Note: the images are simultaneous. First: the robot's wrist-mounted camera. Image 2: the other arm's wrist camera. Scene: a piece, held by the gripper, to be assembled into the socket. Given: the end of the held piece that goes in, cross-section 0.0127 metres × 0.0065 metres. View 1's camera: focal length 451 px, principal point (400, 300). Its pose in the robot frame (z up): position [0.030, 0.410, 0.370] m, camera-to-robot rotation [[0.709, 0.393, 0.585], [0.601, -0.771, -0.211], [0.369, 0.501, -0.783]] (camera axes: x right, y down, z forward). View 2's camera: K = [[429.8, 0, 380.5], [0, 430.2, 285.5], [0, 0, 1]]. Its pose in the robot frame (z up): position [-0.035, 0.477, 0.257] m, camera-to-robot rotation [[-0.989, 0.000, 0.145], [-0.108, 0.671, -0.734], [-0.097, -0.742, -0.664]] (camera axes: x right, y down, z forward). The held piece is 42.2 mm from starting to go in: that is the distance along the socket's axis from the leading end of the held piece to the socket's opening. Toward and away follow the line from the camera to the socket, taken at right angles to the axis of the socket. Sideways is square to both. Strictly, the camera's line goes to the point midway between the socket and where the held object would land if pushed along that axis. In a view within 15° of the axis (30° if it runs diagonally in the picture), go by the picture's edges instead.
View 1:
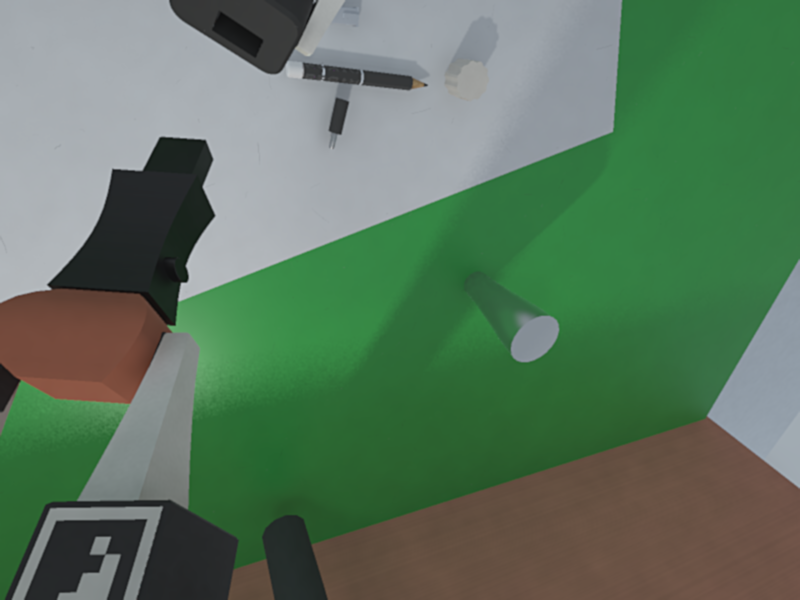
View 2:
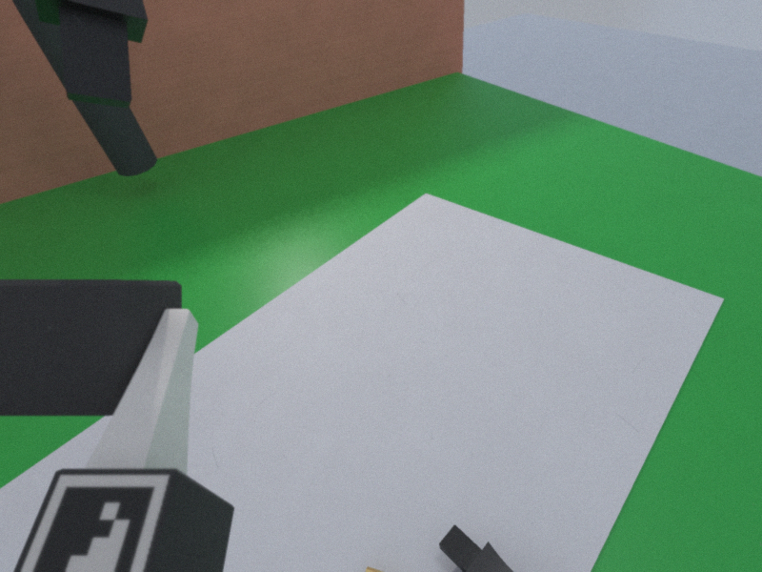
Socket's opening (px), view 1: (238, 35)
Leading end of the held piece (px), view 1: (187, 147)
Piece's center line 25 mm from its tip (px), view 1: (157, 214)
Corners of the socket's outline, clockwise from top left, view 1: (218, 10), (264, 40), (255, 58), (211, 30)
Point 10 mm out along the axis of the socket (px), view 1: (228, 56)
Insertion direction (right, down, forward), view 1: [0.13, -0.89, 0.44]
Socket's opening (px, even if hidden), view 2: (82, 280)
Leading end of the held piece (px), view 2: (99, 100)
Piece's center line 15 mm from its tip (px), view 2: (94, 32)
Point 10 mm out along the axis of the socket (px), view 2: (82, 235)
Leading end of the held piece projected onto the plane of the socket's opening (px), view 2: (99, 280)
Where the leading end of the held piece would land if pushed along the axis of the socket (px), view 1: (232, 49)
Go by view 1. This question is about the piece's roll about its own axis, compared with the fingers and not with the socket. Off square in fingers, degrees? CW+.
+4°
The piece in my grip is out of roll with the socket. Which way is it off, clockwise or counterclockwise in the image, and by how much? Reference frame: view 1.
Counterclockwise, by 34°.
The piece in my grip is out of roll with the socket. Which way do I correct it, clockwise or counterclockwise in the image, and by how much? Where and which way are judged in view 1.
Clockwise, by 34°.
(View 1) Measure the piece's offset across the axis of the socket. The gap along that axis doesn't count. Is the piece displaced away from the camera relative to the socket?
Yes
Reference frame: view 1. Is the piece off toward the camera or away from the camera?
away from the camera
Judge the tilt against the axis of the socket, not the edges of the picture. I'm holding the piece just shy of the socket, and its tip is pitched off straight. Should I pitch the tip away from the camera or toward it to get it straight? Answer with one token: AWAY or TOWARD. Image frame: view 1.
TOWARD
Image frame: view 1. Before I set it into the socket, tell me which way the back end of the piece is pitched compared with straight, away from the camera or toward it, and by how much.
Toward the camera by 7°
